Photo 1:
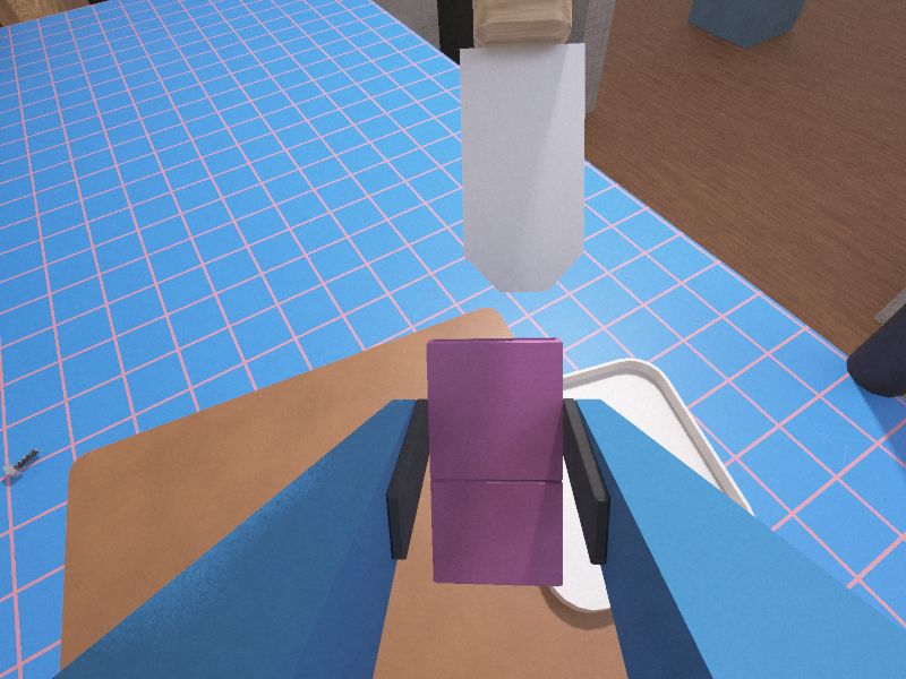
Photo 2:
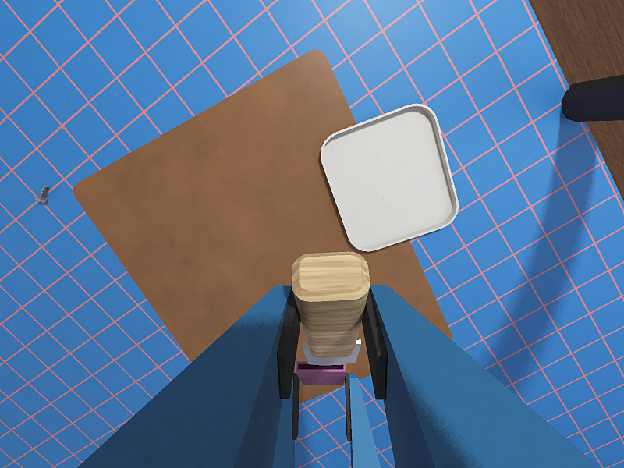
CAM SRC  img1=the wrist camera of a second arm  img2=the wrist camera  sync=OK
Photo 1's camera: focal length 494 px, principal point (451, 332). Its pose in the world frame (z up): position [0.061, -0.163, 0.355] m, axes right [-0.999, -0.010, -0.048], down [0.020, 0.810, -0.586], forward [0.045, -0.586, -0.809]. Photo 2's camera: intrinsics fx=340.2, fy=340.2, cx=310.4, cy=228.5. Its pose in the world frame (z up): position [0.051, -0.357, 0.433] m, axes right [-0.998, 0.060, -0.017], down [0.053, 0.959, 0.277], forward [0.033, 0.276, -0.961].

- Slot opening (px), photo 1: (493, 339)
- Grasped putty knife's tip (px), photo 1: (523, 291)
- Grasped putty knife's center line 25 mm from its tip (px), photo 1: (522, 172)
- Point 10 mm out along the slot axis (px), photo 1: (492, 294)
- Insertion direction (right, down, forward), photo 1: [0.02, 0.99, 0.11]
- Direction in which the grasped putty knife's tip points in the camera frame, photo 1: [0.02, 0.99, 0.11]
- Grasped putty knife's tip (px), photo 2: (331, 364)
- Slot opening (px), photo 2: (320, 366)
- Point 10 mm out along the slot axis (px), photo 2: (320, 363)
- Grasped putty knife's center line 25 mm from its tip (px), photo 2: (331, 355)
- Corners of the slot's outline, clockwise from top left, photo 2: (297, 363), (343, 363), (343, 369), (297, 369)
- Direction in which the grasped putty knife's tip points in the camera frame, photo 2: [0.06, 0.52, 0.85]
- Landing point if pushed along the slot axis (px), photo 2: (331, 367)
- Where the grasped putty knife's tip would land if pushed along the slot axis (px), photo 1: (523, 339)

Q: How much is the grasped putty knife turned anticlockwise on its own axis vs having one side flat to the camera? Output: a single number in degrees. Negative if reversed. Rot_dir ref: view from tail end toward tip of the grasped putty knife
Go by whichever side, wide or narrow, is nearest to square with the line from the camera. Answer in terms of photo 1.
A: 5.8

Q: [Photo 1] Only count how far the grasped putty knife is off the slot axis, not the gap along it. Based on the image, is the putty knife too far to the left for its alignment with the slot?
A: No

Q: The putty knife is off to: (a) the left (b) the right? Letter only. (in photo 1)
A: b

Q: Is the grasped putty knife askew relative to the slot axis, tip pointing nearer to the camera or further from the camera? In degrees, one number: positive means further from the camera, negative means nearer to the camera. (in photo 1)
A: 0.0

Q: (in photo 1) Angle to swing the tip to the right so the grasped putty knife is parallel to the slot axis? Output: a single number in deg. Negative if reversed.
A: 0.0

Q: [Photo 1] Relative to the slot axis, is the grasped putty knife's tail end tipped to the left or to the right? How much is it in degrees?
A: 0.0°

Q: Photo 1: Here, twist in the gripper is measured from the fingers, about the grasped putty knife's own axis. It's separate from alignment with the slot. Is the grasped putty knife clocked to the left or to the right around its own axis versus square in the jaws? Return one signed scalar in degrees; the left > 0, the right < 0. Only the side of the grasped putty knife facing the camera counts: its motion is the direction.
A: -2.3

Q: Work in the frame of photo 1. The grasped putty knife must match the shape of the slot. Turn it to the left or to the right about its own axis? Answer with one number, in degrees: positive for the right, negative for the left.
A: -2.3
